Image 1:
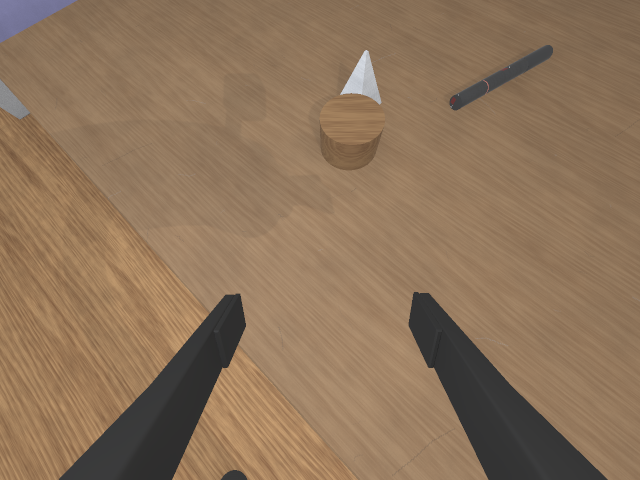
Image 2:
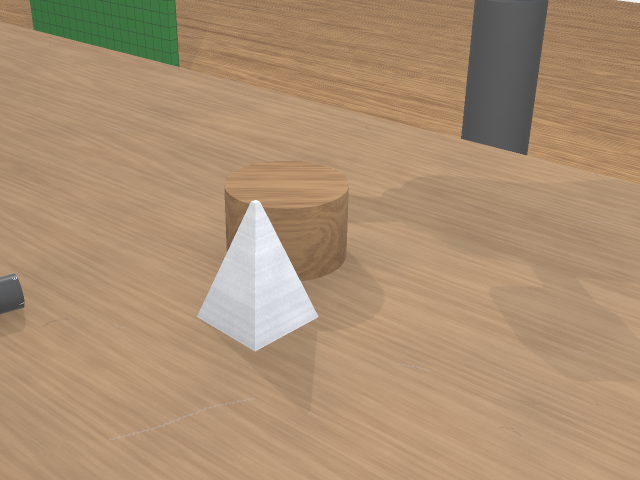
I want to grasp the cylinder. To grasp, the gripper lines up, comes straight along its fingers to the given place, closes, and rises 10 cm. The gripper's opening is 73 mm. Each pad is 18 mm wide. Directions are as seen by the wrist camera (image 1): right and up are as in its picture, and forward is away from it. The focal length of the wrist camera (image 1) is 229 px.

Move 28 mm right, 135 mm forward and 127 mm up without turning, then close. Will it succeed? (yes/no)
yes

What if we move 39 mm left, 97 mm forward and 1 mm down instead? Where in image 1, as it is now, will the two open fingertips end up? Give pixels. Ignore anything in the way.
[236, 276] and [320, 275]

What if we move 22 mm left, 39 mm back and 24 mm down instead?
[114, 444] and [387, 446]

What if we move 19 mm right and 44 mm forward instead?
[296, 288] and [413, 287]

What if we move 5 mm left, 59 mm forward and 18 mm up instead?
[264, 258] and [369, 257]

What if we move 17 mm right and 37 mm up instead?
[281, 226] and [448, 224]

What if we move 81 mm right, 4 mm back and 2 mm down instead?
[432, 316] and [609, 315]

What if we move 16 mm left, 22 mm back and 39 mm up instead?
[175, 216] and [388, 213]
